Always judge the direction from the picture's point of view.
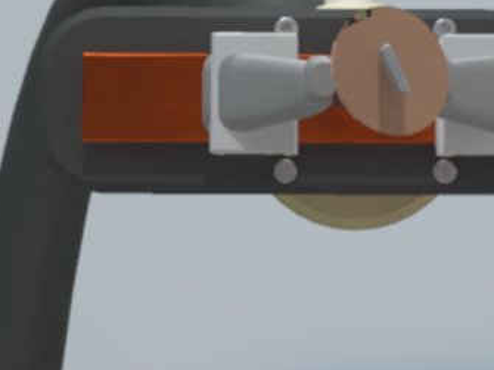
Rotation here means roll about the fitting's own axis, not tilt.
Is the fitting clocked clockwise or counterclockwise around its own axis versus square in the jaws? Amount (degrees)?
Counterclockwise, 25.4 degrees
